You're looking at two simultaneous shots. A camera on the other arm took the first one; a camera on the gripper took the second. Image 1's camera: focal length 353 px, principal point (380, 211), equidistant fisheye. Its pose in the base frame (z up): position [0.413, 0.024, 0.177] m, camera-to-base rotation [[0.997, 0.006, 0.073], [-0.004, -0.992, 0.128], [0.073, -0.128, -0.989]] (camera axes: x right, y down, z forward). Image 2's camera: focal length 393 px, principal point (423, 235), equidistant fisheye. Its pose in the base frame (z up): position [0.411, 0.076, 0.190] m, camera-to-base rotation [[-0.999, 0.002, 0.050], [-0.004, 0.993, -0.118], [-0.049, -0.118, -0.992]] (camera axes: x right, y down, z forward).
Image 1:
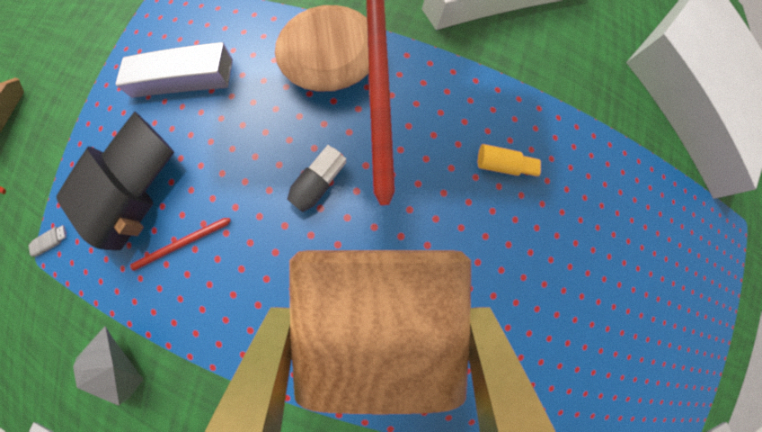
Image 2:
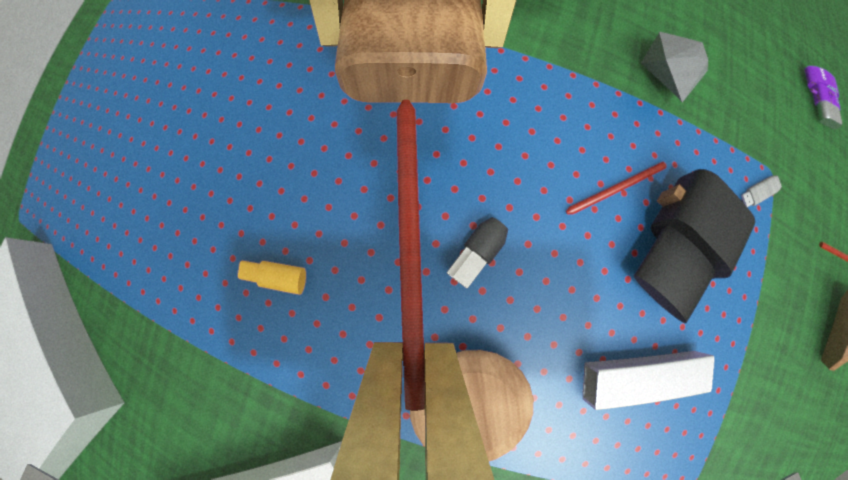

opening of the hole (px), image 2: (406, 72)
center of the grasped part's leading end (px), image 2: (405, 101)
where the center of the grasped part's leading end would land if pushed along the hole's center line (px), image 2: (406, 67)
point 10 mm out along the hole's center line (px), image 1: (384, 204)
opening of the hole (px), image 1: (384, 252)
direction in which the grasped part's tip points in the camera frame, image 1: [0.04, 1.00, -0.06]
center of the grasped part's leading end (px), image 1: (384, 205)
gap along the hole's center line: 9.6 mm
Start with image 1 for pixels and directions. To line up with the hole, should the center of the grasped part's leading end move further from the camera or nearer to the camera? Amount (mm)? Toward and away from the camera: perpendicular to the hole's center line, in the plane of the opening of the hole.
2.0 mm further
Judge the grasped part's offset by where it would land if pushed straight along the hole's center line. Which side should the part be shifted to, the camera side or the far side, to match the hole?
The far side, 2.0 mm.
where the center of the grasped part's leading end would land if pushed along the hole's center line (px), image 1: (384, 252)
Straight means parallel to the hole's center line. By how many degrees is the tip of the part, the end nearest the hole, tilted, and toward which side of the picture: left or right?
2° to the right
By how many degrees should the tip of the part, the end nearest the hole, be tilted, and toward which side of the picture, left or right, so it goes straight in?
2° to the left
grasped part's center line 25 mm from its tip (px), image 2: (408, 203)
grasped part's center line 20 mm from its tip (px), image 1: (380, 110)
